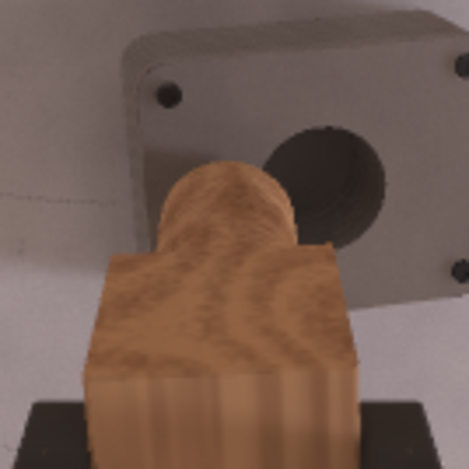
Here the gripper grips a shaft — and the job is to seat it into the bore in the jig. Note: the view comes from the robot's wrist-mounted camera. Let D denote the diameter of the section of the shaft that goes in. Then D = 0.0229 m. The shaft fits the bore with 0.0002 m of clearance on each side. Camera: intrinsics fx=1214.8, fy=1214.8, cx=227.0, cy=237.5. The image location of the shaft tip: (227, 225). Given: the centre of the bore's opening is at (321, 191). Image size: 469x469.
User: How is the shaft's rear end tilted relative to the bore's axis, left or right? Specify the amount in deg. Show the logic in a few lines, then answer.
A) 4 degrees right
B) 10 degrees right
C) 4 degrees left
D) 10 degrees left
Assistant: Tip at (227, 225)
50 mm back along its center line: (227, 357)
If it were straight, that would be at (295, 351)
The difference has a component of 66.6 px left
At about 7.39 px/mm, that's 66.6 / 7.39 = 9.0 mm
Its rear end leans asin(9.0 / 50) = 10° that way, so its tip points right
Answer: D
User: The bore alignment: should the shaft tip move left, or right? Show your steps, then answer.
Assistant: Tip at (227, 225), bore at (321, 191)
Gap along the axis ≈ 2.2 mm
Pushed straight in, it lands at (225, 220)
Its miss has a component of 96.5 px left
Scale that way ≈ 5.65 px/mm
Offset = 96.5 / 5.65 = 17.1 mm
Answer: Right
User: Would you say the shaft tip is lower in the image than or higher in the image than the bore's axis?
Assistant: Lower
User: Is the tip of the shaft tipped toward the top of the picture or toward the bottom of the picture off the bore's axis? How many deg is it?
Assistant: Up, 1 degree
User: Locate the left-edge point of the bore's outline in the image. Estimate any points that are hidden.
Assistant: (256, 195)
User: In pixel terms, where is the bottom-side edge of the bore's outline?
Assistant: (319, 253)
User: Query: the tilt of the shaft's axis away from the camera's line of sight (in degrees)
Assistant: 20 degrees
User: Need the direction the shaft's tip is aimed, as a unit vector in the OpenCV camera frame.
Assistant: [0.00, -0.36, 0.93]
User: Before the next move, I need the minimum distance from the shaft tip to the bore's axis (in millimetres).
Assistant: 17.6 mm
